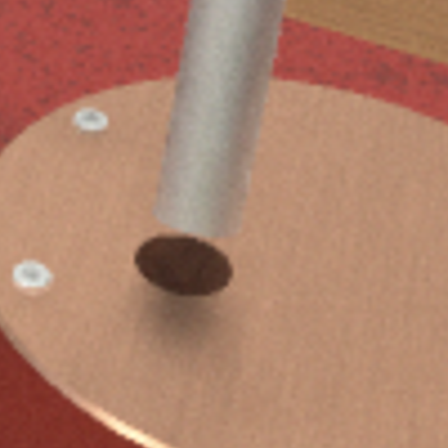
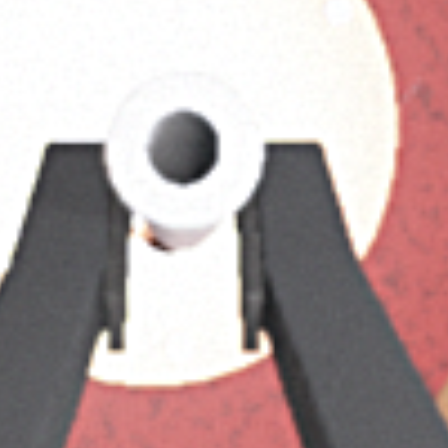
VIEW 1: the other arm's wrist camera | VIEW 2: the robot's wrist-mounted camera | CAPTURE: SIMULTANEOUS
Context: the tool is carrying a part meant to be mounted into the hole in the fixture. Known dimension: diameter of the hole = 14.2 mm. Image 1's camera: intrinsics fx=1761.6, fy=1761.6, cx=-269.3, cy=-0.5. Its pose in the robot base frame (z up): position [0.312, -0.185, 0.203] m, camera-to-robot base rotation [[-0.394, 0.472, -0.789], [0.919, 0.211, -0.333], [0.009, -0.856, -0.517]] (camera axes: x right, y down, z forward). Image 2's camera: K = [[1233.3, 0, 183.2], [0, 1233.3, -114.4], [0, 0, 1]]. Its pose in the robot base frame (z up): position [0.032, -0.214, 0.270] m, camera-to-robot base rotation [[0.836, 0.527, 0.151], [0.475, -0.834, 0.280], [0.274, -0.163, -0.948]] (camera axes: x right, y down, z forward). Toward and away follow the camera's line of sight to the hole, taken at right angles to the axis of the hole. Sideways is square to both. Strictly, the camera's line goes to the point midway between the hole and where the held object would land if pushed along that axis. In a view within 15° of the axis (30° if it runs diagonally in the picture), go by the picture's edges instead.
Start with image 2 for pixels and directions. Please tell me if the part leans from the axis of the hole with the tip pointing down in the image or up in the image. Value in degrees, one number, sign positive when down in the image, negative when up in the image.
+2
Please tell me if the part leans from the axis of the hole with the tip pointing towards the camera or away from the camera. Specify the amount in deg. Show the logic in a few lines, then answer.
Tip at x=183, y=217
50 mm back along its center line: x=183, y=203
If it were straight, that would be at x=277, y=248
The difference has a component of 97.8 px towards the camera
At about 6.52 px/mm, that's 97.8 / 6.52 = 15.0 mm
Its rear end leans asin(15.0 / 50) = 17° that way, so its tip points away from the camera
Final answer: 17° away
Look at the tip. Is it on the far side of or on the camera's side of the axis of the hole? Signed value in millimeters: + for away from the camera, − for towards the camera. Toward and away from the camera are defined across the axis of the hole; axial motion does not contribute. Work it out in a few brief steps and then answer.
Image 2: tip at x=183, y=217, hole at x=170, y=216
Image 1: tip at x=196, y=220, hole at x=183, y=264
Let g be the gap along the axis, d the offset away from image 2's camera, and s the offset downward in image 2
s ≈ -0.7 mm
In image 2 it looks 2.4 mm out along the axis: 0.28 g + 0.96 d = 2.4
In image 1 it looks 6.7 mm out along the axis: 0.79 g - 0.61 d - 0.06 s = 6.7
Solving: g = 8.5 mm, d = 0.0 mm
Final answer: 0.0
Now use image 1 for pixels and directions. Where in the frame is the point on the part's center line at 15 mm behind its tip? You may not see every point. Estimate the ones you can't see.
x=214, y=122
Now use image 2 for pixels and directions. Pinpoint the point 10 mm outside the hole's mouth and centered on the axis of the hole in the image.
x=184, y=221
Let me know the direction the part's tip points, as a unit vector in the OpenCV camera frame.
[0.00, 0.30, 0.95]
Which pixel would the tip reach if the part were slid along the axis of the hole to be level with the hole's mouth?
x=171, y=213
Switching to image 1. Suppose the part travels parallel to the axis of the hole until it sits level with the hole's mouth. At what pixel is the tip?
x=188, y=265
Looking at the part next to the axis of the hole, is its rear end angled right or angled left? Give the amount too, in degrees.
0°
